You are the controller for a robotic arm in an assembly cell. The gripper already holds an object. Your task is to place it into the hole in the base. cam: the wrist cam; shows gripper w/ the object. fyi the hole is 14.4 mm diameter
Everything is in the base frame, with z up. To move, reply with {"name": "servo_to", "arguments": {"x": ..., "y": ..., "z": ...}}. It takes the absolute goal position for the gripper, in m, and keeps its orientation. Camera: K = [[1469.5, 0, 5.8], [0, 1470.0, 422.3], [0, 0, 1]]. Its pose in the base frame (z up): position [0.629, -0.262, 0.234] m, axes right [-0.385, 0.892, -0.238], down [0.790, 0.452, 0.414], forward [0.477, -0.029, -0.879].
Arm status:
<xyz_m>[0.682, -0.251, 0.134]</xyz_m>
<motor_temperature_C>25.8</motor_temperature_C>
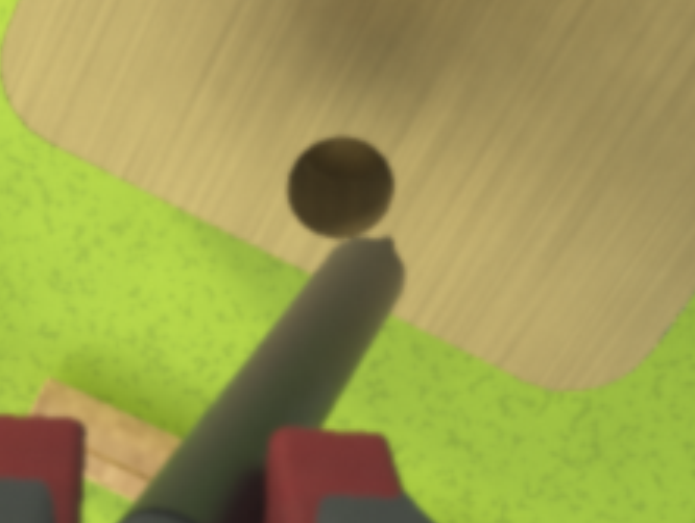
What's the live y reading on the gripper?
-0.251 m

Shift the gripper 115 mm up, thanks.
{"name": "servo_to", "arguments": {"x": 0.682, "y": -0.251, "z": 0.249}}

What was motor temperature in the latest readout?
25.8 C

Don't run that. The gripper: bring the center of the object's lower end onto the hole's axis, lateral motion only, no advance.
{"name": "servo_to", "arguments": {"x": 0.687, "y": -0.256, "z": 0.134}}
